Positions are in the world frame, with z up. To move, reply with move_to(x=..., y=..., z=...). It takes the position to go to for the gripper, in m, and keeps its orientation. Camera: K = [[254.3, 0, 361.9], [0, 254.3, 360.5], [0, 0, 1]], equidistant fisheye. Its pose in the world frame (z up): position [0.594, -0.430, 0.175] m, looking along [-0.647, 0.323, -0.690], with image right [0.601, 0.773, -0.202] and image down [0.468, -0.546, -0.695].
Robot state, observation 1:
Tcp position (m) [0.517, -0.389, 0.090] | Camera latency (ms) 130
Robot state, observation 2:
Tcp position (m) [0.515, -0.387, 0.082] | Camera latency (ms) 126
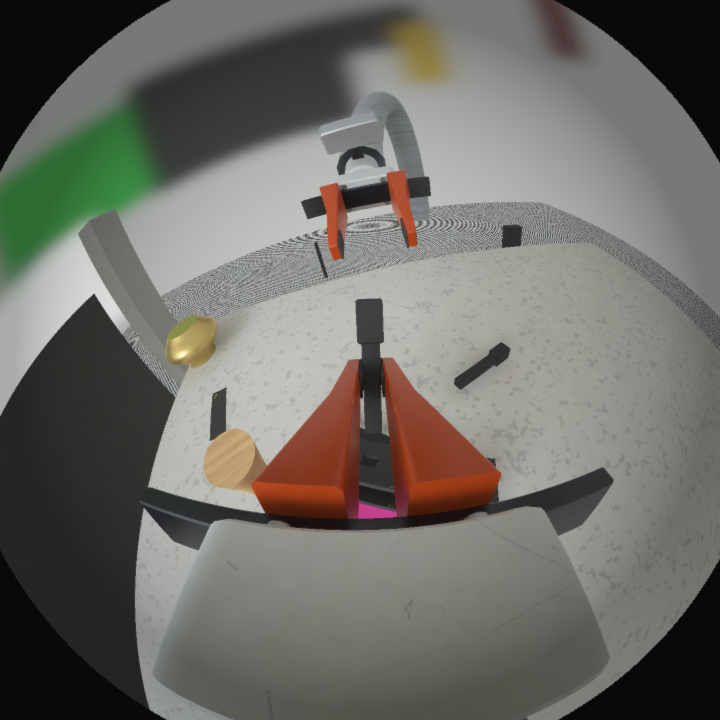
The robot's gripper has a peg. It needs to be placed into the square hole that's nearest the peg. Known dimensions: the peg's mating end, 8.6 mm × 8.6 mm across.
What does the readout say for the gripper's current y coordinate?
-0.387 m
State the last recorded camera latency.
126 ms
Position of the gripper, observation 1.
[0.517, -0.389, 0.090]
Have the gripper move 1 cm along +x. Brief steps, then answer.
Now at [0.515, -0.387, 0.082]
Move by [0.010, 0.000, 0.000]
x: 0.515 + 0.010 = 0.525
y: -0.387 + 0.000 = -0.387
z: 0.082 + 0.000 = 0.082
=> move_to(x=0.525, y=-0.387, z=0.082)
